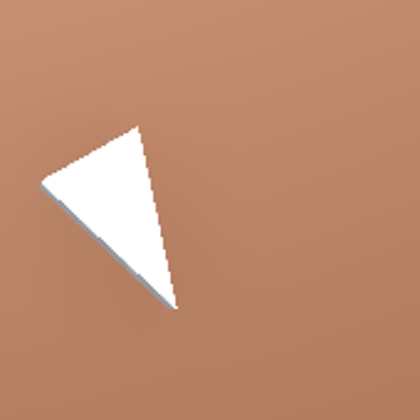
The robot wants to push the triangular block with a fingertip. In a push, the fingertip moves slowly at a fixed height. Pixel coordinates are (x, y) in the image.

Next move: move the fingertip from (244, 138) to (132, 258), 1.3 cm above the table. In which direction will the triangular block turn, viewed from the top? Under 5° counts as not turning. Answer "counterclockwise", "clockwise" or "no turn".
clockwise
